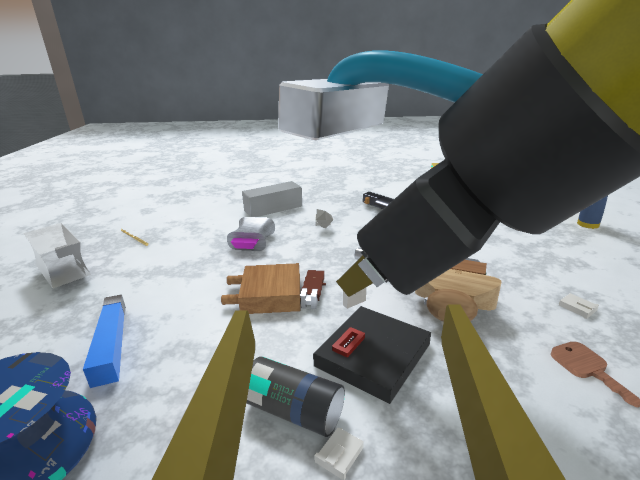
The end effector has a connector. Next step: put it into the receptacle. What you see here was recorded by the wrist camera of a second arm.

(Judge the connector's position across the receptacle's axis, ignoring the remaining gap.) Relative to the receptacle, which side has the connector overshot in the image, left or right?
Right
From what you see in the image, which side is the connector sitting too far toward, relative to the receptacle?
The right
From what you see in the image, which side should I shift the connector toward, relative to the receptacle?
The left
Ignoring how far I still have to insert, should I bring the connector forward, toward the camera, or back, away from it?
I should bring it forward.
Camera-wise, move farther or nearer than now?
Nearer
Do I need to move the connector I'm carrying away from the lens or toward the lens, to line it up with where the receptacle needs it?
I need to move it toward the lens.
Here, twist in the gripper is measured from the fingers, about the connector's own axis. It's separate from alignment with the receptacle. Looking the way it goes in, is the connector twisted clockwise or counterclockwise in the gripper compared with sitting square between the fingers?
It's twisted clockwise in the gripper.
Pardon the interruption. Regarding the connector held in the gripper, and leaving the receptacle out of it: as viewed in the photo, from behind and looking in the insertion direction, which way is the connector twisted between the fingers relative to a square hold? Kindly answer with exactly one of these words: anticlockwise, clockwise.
clockwise
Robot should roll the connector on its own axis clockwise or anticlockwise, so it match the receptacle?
anticlockwise
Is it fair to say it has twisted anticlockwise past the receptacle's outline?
No
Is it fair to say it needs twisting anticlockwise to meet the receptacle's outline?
Yes
